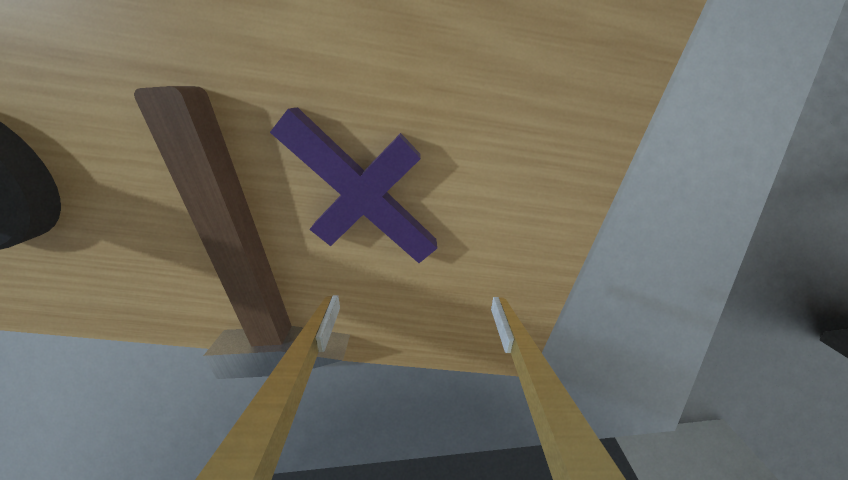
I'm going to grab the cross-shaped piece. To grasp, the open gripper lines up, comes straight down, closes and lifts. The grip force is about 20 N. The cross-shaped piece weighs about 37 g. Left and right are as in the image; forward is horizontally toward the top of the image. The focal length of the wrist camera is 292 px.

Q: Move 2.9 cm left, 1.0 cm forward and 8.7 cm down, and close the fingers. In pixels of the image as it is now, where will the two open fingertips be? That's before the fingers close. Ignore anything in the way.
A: (324, 200) and (417, 202)

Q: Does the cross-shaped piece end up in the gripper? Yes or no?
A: Yes
